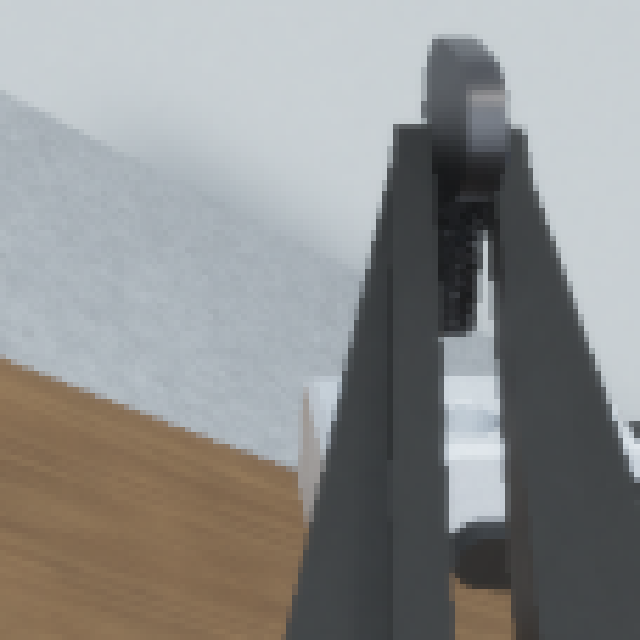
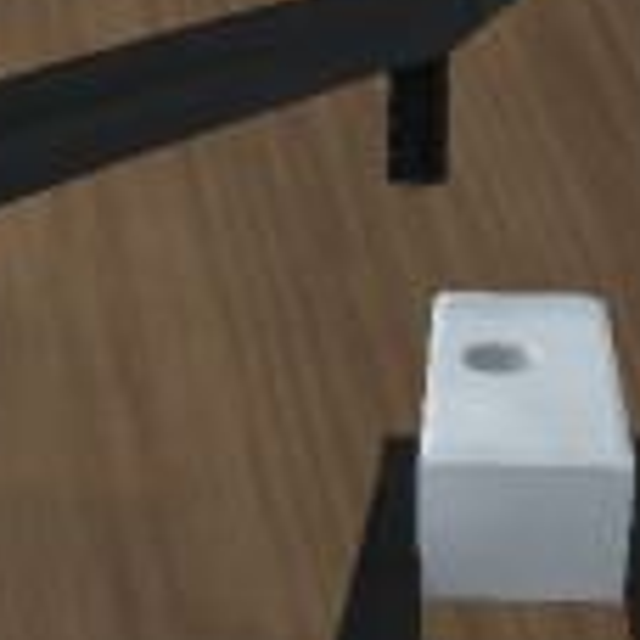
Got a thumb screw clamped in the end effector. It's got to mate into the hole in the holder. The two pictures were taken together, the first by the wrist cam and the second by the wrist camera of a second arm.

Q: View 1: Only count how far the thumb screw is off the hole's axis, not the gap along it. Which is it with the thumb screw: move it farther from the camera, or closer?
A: Move it farther from the camera, 12.2 mm.
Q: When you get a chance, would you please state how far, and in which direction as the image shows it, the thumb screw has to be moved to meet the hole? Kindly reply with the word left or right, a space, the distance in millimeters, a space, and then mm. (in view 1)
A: right 4.2 mm
